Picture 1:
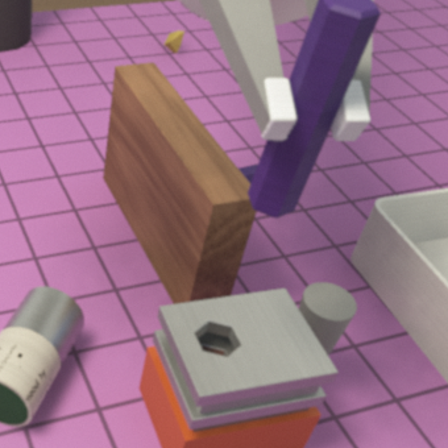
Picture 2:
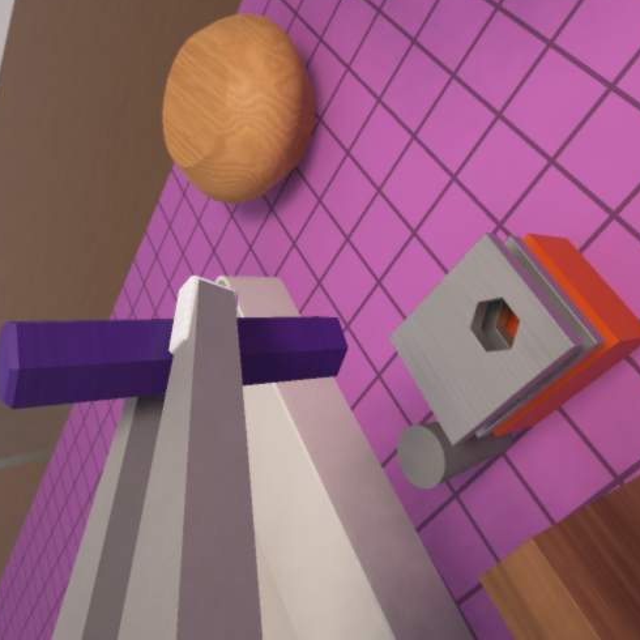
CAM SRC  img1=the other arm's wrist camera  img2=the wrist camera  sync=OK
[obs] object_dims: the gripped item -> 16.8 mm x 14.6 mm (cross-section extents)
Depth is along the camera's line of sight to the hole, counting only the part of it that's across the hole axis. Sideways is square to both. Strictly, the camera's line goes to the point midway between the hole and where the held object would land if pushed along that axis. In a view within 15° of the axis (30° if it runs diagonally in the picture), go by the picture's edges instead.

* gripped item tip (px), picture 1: [269, 204]
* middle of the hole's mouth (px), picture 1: [218, 338]
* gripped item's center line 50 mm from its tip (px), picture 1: [321, 75]
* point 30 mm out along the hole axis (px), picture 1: [233, 286]
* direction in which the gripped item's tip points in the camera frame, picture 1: [-0.11, 0.69, 0.72]
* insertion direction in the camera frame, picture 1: [-0.07, 0.72, 0.69]
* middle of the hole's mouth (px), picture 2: [493, 325]
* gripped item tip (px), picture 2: [330, 345]
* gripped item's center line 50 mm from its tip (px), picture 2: [134, 356]
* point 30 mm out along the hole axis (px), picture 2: [437, 329]
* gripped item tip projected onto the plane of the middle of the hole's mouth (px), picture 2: [485, 332]
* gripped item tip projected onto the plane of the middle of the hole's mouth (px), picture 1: [227, 336]
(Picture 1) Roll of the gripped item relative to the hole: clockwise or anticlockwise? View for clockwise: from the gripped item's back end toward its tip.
clockwise
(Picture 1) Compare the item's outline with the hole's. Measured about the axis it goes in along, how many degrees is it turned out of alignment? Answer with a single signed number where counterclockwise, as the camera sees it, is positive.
-10 degrees
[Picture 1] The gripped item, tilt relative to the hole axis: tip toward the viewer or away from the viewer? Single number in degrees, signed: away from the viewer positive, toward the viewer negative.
1
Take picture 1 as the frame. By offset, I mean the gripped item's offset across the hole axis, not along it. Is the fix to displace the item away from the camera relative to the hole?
No
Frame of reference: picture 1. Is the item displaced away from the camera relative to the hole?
Yes
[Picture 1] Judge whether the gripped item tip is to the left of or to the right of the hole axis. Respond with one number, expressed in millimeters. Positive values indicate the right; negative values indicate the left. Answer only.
3.4
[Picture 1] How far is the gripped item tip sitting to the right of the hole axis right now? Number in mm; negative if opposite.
3.4
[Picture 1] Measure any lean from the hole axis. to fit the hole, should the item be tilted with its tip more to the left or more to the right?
right
